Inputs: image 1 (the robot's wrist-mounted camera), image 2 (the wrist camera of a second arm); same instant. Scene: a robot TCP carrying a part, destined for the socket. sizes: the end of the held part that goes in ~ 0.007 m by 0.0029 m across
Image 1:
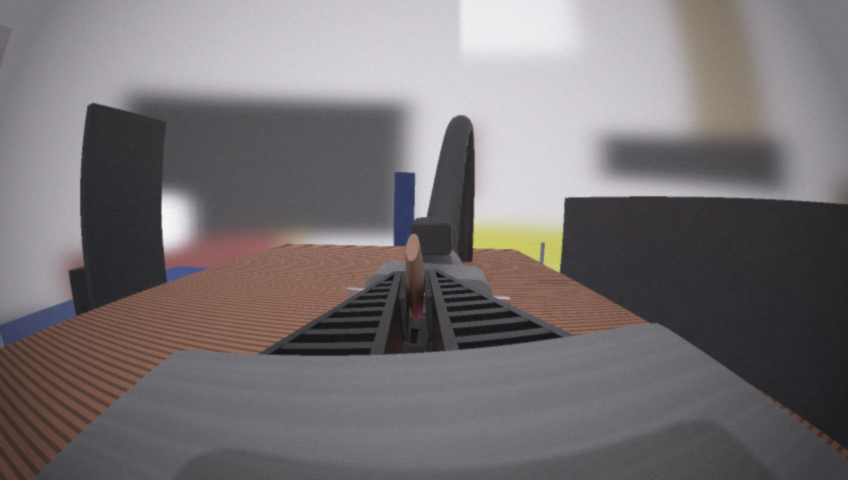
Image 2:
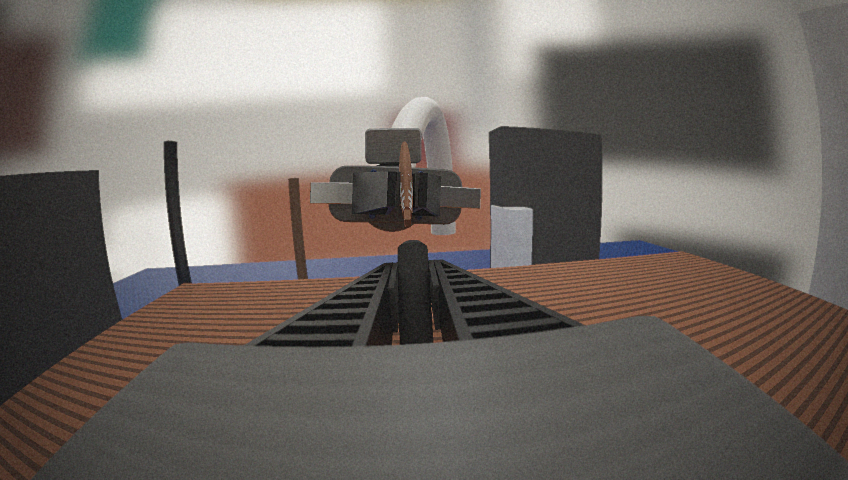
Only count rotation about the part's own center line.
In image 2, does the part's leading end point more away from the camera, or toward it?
Toward
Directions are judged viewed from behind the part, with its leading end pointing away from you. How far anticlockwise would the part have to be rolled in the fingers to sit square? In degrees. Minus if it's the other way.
7.4
